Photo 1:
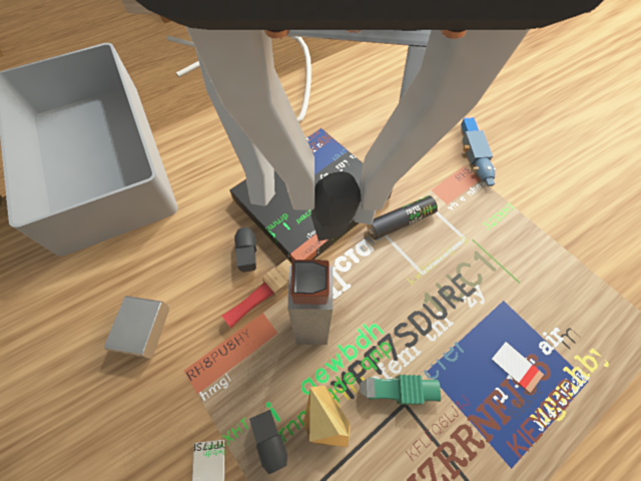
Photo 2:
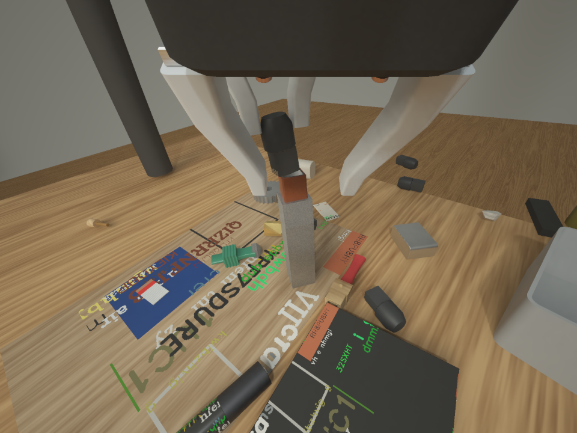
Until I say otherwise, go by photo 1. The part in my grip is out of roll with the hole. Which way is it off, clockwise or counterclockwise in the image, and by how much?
Counterclockwise, by 16°.

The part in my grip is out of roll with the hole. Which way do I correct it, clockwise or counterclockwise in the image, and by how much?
Clockwise, by 16°.

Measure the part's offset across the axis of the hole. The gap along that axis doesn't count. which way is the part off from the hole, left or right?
right

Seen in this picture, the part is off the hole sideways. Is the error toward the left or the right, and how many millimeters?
Toward the right, 9 mm

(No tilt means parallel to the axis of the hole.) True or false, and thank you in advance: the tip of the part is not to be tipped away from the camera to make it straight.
False

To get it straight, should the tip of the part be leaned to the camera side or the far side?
Lean it 4° to the far side.

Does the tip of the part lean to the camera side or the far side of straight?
It leans to the camera side, by 4°.

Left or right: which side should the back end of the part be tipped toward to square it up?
Left

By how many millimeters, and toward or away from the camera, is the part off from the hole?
24 mm away from the camera.
